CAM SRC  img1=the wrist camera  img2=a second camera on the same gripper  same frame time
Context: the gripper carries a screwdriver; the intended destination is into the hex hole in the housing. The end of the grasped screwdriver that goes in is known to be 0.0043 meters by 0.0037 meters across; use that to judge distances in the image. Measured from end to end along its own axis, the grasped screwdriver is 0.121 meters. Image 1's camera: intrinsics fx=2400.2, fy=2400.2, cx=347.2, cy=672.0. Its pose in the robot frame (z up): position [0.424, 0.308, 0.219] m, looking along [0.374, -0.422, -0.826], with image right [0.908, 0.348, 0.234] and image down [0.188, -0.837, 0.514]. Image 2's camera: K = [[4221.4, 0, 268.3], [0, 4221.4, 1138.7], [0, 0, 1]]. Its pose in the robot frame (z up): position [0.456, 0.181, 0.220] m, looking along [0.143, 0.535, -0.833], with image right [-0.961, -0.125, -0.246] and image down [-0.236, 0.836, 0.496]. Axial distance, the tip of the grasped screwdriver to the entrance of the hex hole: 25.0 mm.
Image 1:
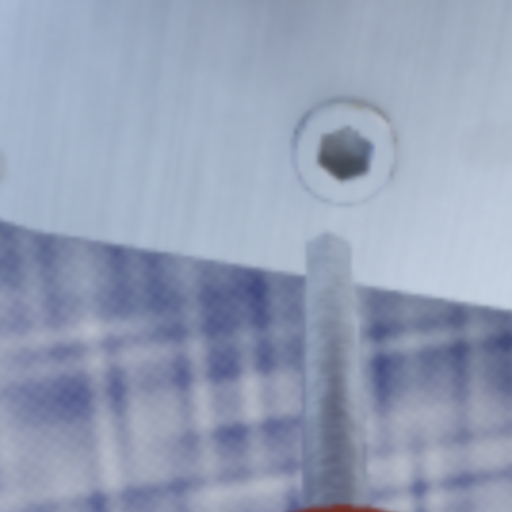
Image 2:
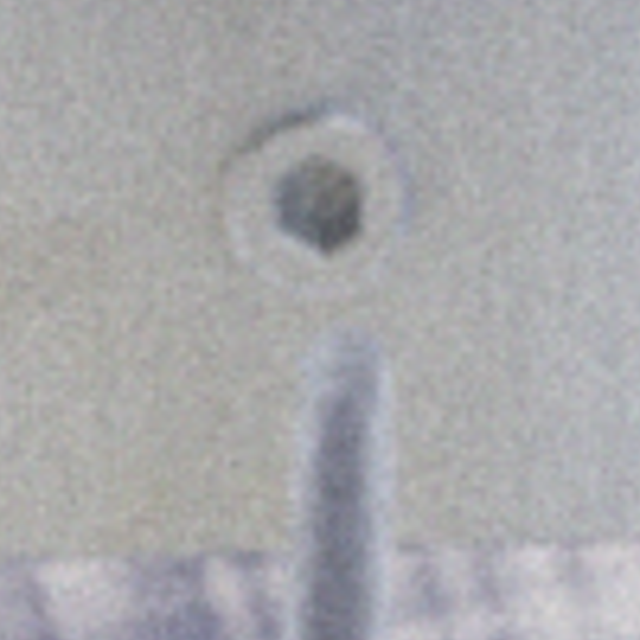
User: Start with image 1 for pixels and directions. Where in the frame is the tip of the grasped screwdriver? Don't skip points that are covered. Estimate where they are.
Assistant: (327, 255)
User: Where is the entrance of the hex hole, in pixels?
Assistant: (345, 156)
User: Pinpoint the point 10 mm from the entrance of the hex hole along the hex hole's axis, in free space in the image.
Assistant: (347, 192)
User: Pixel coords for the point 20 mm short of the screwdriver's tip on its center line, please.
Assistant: (330, 348)
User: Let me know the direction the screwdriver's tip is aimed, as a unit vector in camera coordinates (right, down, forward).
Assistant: [-0.02, -0.49, 0.87]
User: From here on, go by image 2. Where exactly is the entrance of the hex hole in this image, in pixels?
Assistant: (317, 207)
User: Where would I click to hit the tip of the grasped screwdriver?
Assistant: (346, 363)
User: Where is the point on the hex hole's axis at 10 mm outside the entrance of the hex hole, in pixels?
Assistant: (314, 271)
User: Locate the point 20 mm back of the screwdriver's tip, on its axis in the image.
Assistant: (340, 529)
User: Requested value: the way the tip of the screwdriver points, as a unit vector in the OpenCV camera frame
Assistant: [0.03, -0.50, 0.86]
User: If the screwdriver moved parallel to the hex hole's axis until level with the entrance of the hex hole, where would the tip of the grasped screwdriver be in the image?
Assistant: (352, 194)
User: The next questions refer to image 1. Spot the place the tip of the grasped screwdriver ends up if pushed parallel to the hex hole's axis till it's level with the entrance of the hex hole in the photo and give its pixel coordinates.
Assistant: (324, 159)
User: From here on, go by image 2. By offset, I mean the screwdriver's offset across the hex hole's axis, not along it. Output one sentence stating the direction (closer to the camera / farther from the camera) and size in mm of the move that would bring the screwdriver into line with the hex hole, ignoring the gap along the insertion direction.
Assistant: Move it 1 mm farther from the camera.
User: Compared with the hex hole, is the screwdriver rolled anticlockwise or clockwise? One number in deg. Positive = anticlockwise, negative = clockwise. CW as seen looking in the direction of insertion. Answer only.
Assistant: +10
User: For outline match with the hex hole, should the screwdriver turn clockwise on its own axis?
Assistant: Yes
